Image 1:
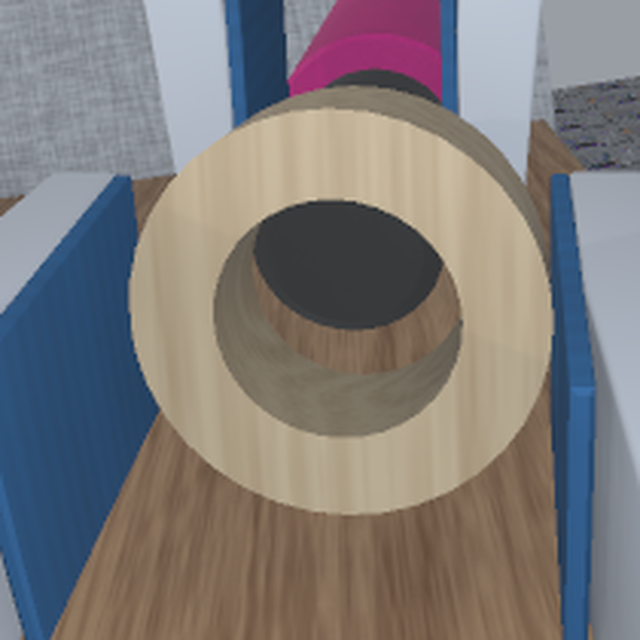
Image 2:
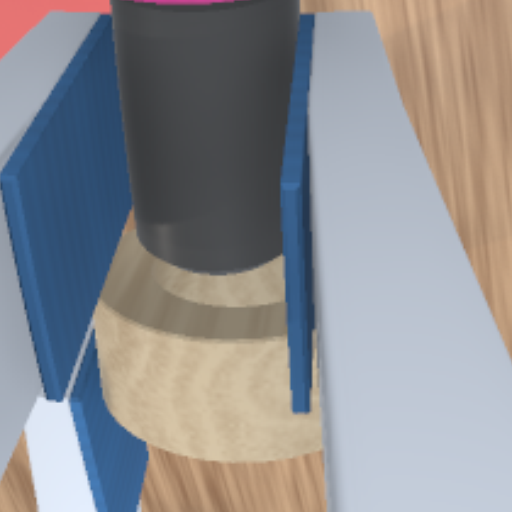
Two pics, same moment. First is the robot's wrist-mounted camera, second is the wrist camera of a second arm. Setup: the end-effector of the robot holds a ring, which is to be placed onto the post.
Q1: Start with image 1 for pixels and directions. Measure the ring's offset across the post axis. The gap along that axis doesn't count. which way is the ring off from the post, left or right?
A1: right
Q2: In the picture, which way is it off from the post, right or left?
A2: right
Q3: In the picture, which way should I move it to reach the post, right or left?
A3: left
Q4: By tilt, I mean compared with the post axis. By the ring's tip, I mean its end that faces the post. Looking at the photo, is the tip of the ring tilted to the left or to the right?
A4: To the right.
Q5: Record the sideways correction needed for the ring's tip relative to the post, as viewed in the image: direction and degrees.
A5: Left, 3°
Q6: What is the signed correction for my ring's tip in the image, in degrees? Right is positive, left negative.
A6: -3°
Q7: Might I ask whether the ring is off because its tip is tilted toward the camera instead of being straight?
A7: No
